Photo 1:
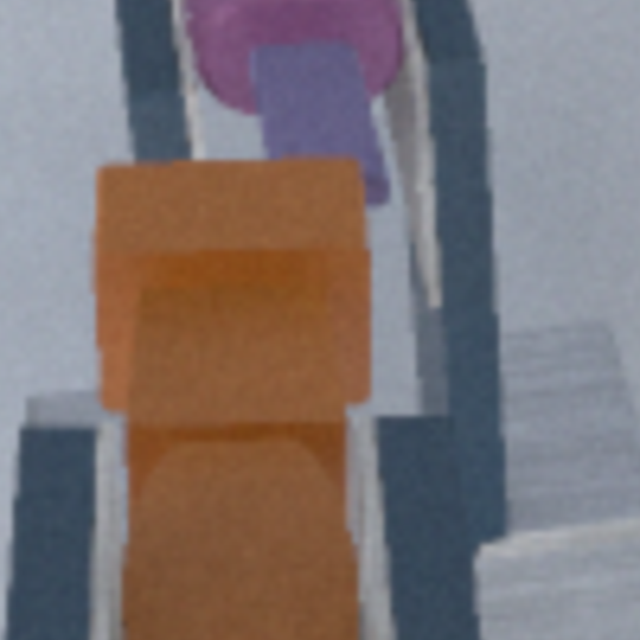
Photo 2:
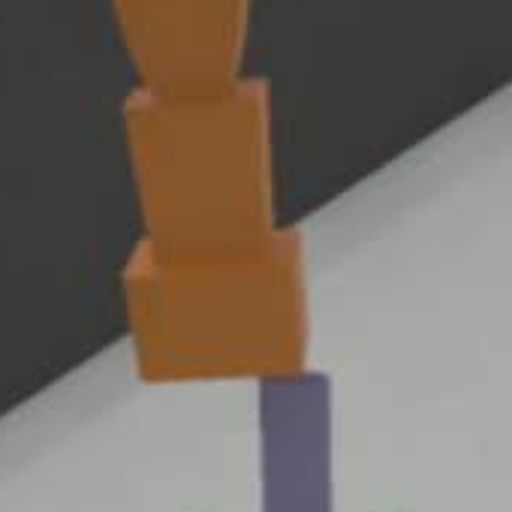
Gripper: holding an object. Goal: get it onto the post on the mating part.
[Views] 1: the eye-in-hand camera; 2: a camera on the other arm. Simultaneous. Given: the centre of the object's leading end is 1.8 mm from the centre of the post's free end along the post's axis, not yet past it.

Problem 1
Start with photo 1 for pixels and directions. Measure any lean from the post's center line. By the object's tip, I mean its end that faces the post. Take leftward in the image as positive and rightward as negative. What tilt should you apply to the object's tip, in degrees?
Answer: 4°
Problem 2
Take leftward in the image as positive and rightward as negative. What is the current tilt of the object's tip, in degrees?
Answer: -4°
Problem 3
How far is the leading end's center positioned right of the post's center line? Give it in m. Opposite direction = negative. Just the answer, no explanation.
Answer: -0.0061
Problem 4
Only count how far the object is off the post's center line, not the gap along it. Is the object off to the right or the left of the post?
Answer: It's off to the left.
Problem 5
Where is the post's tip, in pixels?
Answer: (334, 199)
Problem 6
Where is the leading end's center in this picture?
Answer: (230, 236)
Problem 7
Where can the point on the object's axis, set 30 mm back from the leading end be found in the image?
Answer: (239, 555)
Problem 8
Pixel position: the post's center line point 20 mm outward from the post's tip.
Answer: (376, 389)
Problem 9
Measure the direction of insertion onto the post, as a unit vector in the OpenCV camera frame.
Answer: [-0.07, -0.58, 0.81]
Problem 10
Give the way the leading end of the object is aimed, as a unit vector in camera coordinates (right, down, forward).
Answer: [0.00, -0.60, 0.80]
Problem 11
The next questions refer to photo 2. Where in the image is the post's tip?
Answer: (294, 373)
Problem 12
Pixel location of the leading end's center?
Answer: (227, 358)
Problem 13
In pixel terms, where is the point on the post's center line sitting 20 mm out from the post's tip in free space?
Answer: (290, 151)
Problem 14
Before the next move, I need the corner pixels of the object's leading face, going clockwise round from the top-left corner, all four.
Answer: (155, 341), (311, 332), (304, 376), (138, 385)
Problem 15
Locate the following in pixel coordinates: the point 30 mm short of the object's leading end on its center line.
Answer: (185, 8)
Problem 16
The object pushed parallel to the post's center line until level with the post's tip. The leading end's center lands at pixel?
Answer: (227, 376)
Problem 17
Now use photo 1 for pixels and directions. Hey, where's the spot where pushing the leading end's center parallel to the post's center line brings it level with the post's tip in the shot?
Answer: (228, 220)
